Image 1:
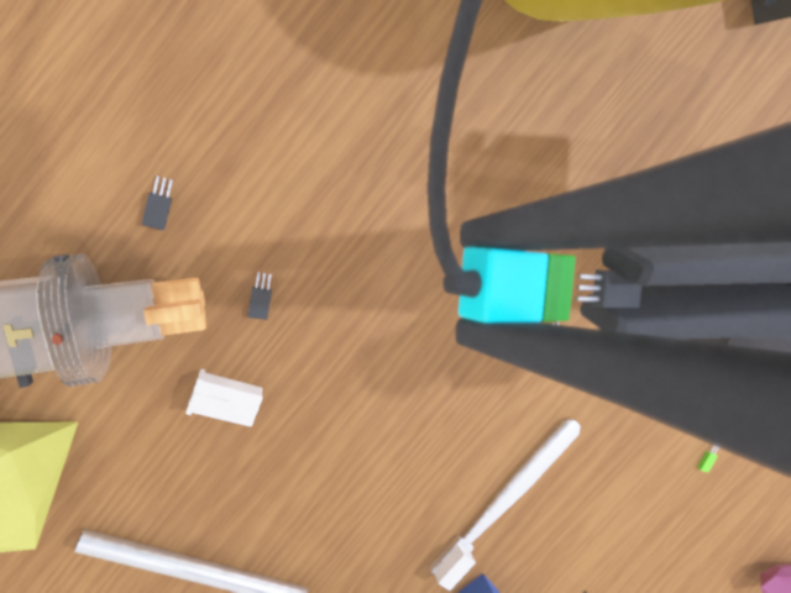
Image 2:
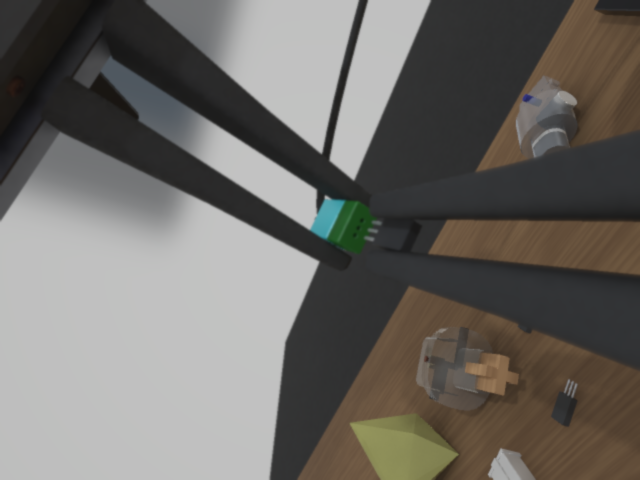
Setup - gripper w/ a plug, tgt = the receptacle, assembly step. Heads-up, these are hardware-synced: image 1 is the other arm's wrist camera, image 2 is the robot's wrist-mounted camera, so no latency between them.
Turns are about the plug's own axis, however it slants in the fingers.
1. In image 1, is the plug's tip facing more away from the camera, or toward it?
toward
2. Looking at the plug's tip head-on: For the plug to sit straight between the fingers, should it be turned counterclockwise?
no
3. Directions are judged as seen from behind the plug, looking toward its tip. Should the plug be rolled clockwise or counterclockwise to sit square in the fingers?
counterclockwise
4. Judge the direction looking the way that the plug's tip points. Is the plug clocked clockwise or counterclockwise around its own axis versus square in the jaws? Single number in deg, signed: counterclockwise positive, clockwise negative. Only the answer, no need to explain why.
-23
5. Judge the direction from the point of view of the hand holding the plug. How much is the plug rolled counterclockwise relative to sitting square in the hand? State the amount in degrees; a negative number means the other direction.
-23
